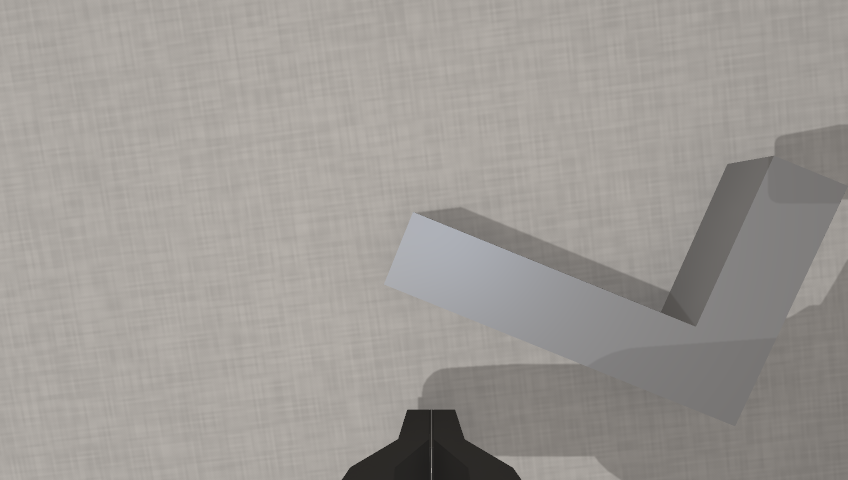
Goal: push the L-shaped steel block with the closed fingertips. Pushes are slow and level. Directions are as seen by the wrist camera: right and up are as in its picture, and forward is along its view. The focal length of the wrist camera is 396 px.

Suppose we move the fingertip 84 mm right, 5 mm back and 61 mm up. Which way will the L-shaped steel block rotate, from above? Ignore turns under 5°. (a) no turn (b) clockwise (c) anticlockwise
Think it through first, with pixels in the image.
The push goes from (431, 429) to (642, 281).
In the image, it goes mostly right.
The center of mass is at (623, 294).
The push's line passes through the center of mass.
Pushing right, through the center of mass, slides it with almost no turn.
Answer: a
